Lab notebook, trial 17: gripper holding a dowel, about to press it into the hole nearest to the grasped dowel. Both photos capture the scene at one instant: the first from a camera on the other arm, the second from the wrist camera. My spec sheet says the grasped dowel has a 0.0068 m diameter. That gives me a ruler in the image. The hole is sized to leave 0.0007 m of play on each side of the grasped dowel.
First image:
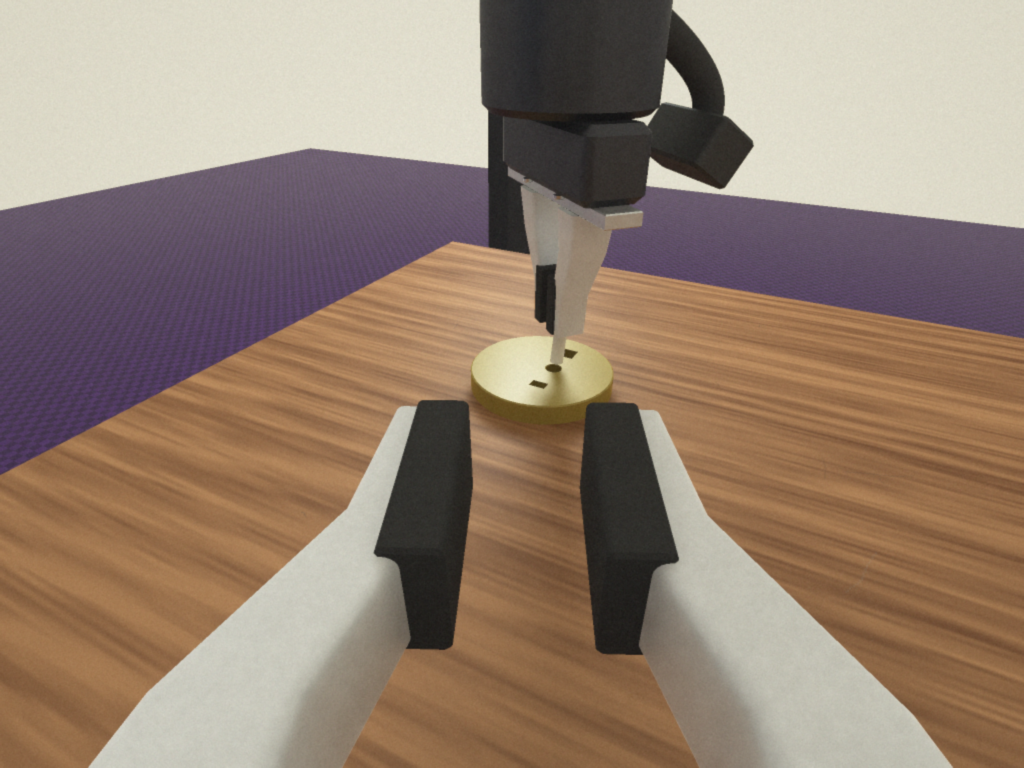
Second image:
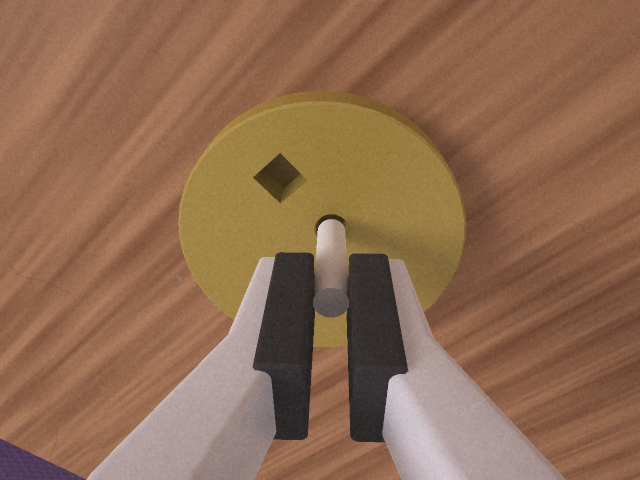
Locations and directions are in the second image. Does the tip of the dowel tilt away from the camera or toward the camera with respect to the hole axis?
Away

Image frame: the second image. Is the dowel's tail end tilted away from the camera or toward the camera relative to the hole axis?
Toward

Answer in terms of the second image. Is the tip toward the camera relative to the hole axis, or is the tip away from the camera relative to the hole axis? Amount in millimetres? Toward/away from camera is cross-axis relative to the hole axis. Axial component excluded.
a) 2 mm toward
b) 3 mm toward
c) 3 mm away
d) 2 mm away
a

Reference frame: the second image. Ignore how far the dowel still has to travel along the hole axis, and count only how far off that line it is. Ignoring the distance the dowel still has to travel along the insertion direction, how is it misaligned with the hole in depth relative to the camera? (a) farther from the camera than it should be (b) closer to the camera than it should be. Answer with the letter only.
b
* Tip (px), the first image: [556, 361]
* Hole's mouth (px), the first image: [553, 368]
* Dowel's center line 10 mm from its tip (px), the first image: [558, 344]
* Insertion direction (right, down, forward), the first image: [-0.01, 0.86, 0.52]
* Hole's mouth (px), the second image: [331, 229]
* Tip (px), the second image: [331, 231]
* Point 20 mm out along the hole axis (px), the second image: [331, 276]
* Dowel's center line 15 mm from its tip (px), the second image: [331, 262]
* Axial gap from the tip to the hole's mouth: 4 mm
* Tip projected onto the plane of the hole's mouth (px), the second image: [331, 224]
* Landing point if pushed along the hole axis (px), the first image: [556, 367]

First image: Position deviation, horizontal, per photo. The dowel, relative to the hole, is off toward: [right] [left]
Right
